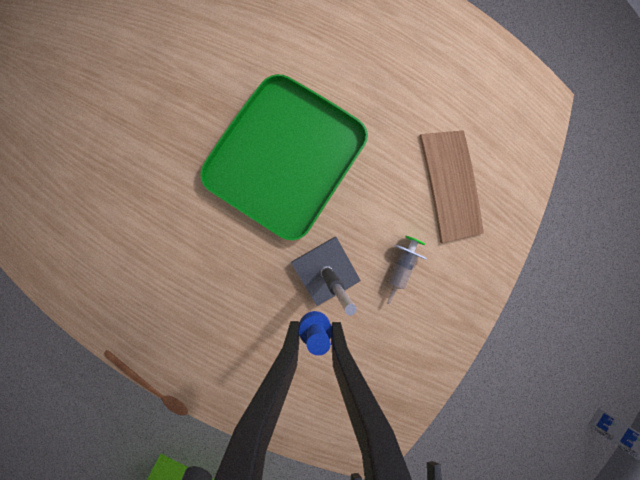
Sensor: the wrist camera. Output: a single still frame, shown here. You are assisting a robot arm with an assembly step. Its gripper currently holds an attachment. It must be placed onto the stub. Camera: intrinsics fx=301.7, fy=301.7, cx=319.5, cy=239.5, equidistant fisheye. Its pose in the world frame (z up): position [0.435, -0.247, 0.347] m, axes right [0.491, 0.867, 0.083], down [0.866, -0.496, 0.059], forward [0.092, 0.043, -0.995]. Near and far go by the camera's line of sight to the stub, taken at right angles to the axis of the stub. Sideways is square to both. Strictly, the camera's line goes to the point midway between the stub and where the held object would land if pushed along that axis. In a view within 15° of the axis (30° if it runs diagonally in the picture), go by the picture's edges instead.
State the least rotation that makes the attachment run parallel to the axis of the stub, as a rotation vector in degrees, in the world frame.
[1, 2, 0]
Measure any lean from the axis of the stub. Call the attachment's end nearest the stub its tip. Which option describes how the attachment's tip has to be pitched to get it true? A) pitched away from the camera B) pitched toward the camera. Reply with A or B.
B
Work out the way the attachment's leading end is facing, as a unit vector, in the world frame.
[0.04, -0.02, -1.00]
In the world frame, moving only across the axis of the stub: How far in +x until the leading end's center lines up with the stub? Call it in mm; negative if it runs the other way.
6.8
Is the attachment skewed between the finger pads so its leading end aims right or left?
Left
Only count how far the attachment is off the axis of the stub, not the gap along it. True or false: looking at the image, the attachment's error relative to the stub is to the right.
False
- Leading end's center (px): (314, 326)
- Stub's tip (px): (350, 309)
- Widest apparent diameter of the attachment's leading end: 31 px
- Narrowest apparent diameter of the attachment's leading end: 29 px
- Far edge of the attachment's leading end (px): (320, 339)
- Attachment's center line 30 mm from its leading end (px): (318, 343)
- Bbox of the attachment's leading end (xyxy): [298, 311, 330, 340]
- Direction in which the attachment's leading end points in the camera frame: [-0.08, -0.01, 1.00]
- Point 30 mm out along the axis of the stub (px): (360, 324)
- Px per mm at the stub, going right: 1.5
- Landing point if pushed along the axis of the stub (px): (313, 319)
